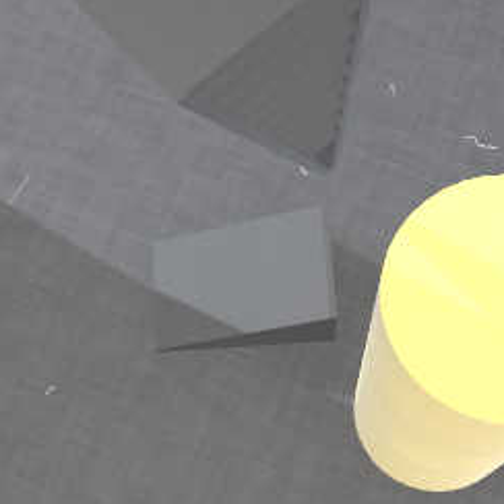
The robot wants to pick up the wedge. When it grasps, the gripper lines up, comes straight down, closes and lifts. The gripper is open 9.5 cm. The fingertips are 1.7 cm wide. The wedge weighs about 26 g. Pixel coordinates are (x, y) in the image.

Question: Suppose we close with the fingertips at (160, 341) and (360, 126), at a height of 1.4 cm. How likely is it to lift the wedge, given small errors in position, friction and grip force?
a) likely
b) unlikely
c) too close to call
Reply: b
